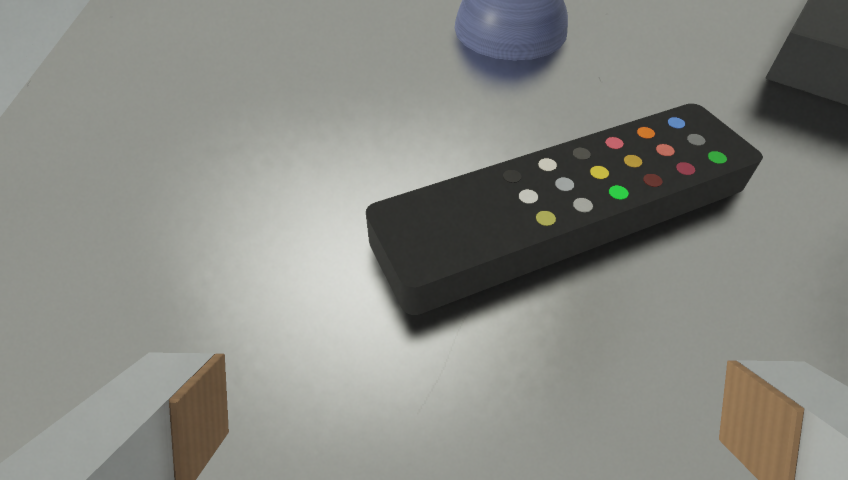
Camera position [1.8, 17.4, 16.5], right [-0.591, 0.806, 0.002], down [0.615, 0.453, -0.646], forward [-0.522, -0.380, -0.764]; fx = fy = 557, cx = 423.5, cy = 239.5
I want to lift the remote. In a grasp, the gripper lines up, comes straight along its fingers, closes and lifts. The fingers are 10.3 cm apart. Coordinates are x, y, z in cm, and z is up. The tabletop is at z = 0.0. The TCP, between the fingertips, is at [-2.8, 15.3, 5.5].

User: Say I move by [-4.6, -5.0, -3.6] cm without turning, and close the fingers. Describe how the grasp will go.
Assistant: It slips out as the fingers close.

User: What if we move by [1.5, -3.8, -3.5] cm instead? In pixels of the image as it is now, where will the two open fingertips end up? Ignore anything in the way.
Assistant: [125, 412] and [507, 417]
